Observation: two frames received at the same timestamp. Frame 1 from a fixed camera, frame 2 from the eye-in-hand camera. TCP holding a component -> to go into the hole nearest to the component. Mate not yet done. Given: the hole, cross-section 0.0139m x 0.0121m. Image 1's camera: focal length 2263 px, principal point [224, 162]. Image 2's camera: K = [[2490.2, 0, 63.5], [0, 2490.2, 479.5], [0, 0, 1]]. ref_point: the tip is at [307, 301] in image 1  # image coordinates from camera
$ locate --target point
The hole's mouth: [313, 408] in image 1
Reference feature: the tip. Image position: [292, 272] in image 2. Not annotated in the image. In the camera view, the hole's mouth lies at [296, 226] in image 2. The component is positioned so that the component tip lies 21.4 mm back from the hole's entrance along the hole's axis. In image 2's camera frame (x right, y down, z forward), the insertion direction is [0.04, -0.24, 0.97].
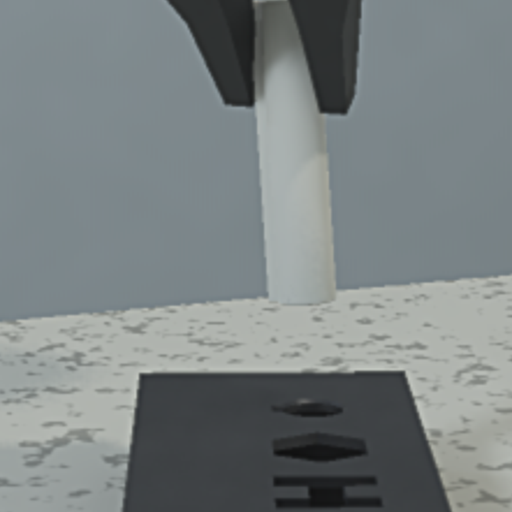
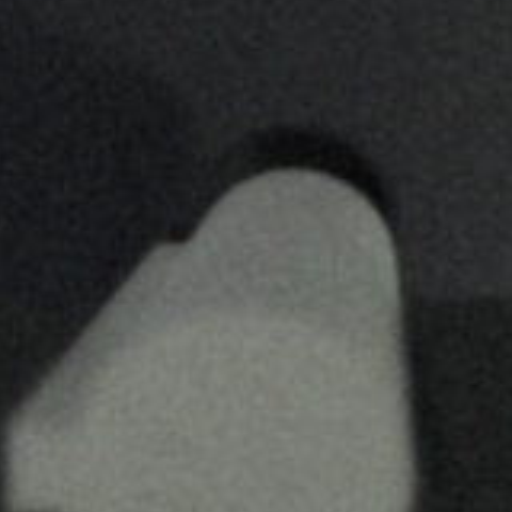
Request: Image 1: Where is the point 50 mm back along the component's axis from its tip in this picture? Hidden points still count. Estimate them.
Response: [291, 47]
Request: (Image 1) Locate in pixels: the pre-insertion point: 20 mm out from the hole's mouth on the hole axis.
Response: [313, 309]
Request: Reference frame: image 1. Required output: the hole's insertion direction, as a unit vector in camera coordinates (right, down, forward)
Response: [0.00, 0.99, 0.16]
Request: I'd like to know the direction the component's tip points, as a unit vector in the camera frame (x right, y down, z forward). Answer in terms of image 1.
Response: [0.07, 0.99, 0.09]
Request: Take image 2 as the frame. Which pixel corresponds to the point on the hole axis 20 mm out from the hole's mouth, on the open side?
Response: [314, 275]
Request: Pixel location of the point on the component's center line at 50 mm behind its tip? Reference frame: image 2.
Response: [249, 427]
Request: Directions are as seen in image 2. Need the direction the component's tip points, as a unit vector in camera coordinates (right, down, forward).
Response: [0.12, -0.19, 0.97]
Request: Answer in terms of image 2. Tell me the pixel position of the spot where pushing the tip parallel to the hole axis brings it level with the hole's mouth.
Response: [276, 219]
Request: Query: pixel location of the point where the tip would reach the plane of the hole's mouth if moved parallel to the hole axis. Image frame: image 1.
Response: [307, 406]
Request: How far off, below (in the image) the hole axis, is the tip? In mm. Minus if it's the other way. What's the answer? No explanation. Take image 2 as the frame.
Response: 0
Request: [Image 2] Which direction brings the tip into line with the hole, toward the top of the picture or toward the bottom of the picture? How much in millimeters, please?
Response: 0 mm
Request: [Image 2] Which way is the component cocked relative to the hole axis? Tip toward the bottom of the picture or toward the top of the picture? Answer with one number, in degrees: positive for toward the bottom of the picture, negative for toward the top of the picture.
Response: 2
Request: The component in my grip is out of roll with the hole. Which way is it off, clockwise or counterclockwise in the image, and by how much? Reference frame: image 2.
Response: Clockwise, by 19°.
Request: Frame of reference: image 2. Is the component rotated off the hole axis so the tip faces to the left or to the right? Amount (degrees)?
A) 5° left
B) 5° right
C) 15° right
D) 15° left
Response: B
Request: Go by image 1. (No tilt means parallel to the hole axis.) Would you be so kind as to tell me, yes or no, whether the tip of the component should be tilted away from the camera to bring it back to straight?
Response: Yes
